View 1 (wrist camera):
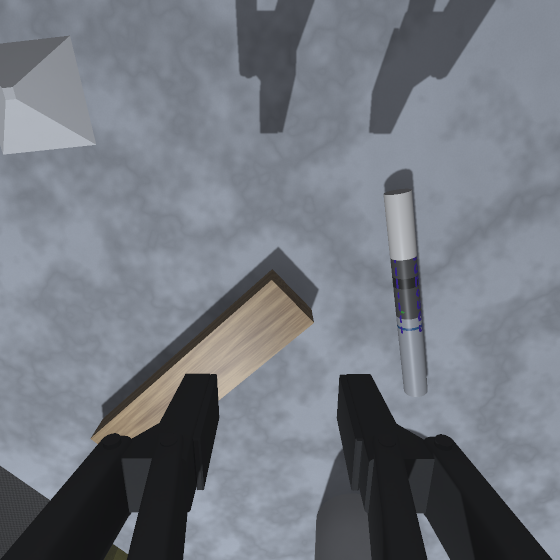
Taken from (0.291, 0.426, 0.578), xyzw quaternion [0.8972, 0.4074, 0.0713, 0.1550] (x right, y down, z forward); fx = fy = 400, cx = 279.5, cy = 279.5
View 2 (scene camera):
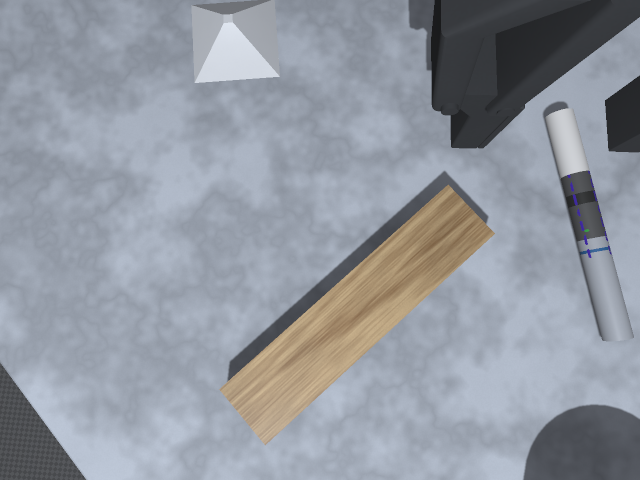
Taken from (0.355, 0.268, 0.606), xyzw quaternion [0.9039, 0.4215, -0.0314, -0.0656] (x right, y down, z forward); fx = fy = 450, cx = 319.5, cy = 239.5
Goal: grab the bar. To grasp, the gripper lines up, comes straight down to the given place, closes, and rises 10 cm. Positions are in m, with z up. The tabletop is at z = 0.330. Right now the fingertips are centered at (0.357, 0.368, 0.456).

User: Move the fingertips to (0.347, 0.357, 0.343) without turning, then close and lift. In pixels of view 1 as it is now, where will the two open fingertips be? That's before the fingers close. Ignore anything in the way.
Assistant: (220, 285) and (289, 285)

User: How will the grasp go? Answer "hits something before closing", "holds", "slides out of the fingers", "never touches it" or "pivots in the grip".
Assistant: hits something before closing
